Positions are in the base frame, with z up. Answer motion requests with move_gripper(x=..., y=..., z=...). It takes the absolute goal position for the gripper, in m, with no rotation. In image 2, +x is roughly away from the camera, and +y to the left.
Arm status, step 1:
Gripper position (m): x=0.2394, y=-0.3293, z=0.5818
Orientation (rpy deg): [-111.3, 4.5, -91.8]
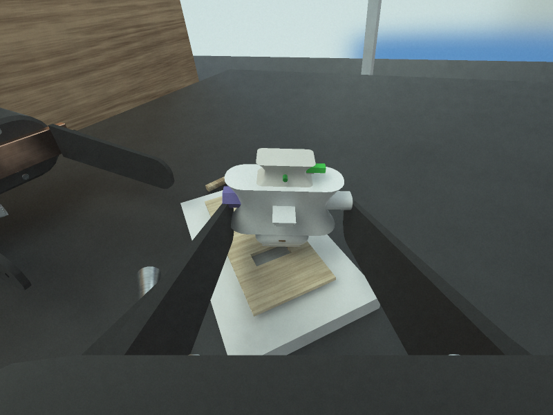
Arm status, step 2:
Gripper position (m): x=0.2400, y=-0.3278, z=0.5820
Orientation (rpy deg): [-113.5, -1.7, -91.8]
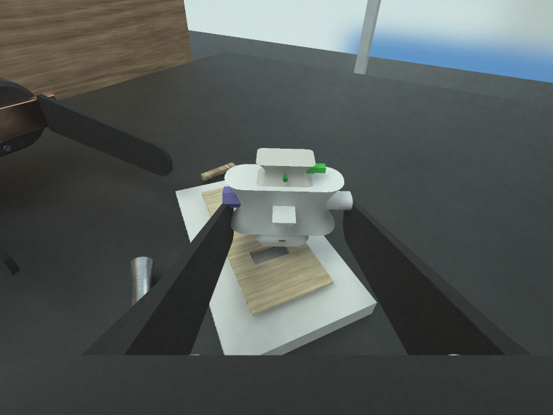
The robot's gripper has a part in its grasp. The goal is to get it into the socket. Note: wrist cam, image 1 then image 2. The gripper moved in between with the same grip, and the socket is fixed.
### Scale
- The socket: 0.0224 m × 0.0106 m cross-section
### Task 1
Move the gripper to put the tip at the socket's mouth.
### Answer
move_gripper(x=0.2363, y=-0.3211, z=0.5756)
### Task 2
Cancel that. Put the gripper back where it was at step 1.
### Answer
move_gripper(x=0.2394, y=-0.3293, z=0.5818)
